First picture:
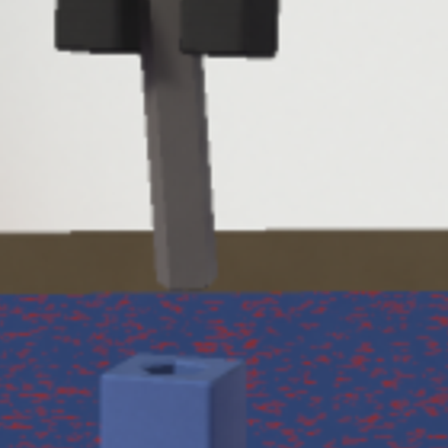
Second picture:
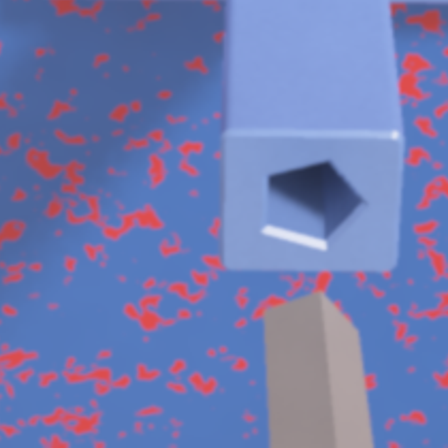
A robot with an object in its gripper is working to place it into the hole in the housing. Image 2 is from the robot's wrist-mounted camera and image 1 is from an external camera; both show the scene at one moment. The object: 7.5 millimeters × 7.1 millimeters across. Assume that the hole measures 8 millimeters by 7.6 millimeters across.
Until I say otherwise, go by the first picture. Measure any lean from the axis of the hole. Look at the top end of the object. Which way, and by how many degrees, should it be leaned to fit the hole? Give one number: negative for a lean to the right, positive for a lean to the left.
-4°
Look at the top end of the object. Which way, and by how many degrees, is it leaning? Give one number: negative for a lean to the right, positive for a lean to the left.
+4°
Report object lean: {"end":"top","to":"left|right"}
{"end":"top","to":"left"}
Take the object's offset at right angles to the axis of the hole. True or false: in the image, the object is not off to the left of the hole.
True
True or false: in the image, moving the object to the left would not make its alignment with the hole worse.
True
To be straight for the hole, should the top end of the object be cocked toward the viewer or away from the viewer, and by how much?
Away from the viewer, 6°
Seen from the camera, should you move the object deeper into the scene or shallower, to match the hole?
Shallower
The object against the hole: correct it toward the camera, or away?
toward the camera
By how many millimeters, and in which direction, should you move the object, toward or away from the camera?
4 mm toward the camera
